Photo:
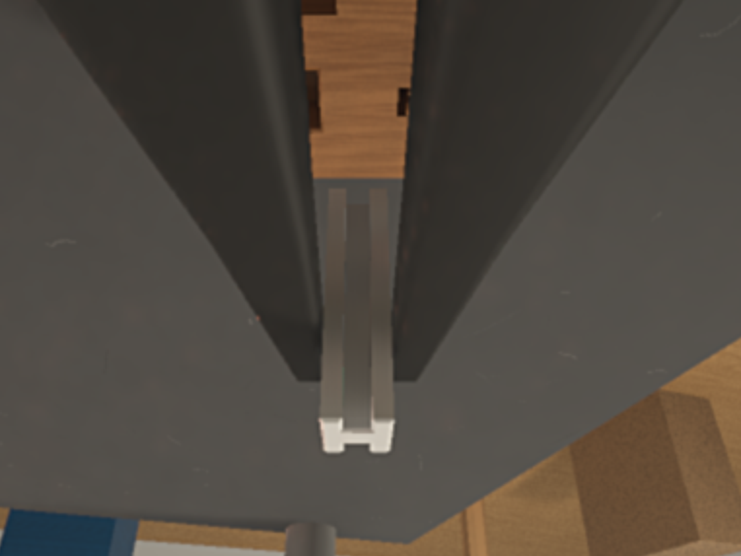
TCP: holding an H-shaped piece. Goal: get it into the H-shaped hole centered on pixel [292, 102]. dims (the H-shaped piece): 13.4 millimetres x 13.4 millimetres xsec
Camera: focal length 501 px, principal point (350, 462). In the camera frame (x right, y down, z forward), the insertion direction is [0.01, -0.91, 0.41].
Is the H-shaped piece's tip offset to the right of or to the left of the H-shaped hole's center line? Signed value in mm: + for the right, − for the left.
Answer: 18

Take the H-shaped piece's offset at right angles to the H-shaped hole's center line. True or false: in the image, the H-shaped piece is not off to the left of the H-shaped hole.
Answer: True

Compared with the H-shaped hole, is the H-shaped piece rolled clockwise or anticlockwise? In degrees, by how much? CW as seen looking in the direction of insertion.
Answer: 0°

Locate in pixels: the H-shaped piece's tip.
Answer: (357, 212)

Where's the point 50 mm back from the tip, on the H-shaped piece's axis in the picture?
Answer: (357, 387)

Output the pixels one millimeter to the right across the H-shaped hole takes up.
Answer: 3.7

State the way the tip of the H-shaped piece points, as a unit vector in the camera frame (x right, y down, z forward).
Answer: [0.01, -0.91, 0.41]

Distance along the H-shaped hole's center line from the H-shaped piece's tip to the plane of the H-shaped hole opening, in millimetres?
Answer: 41 mm

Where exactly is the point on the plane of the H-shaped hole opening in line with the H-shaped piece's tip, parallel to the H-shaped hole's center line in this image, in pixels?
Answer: (358, 107)

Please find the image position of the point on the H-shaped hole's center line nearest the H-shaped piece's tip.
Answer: (282, 207)

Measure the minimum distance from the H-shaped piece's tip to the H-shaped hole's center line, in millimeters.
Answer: 18 mm
